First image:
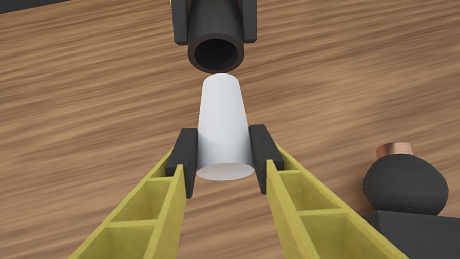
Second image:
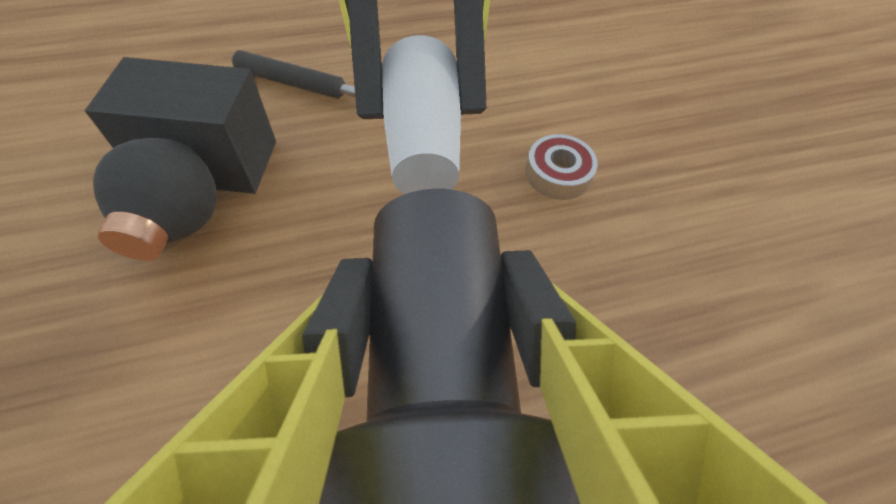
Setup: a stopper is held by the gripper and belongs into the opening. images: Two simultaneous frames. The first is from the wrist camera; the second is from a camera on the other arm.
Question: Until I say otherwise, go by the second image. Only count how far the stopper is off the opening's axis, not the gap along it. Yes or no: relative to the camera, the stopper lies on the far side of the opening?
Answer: Yes
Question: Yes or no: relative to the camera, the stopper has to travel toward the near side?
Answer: Yes
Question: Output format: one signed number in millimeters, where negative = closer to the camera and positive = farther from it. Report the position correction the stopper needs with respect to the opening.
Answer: -1.7
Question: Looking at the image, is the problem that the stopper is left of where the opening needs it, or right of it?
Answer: It's left of it.
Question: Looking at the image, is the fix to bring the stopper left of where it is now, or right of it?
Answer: The fix is to bring it right.
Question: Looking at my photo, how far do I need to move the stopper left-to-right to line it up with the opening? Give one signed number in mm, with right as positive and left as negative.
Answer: +2.0 mm
